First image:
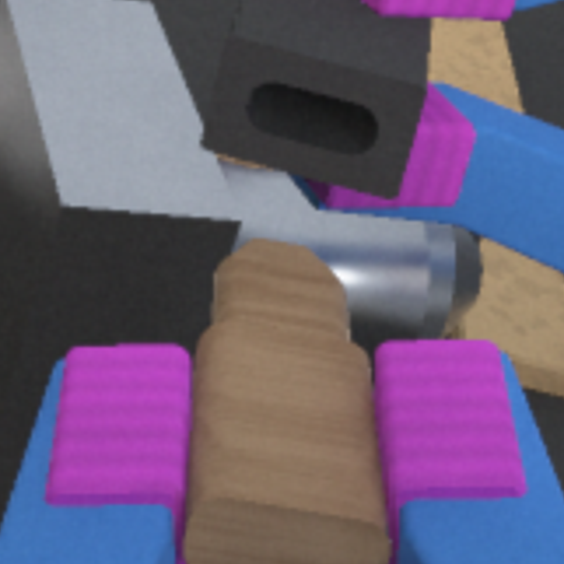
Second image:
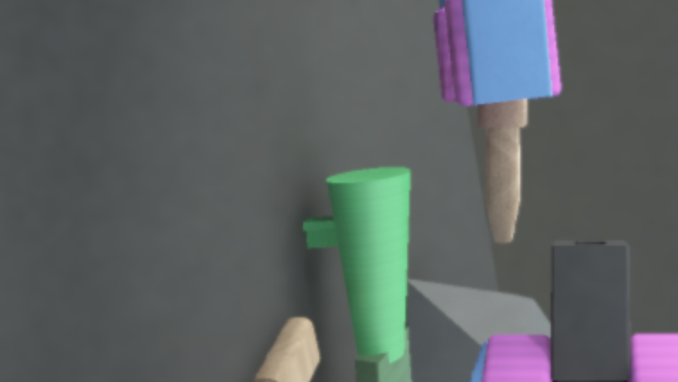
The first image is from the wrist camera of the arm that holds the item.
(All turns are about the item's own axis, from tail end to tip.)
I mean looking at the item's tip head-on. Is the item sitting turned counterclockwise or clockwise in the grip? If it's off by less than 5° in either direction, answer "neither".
counterclockwise
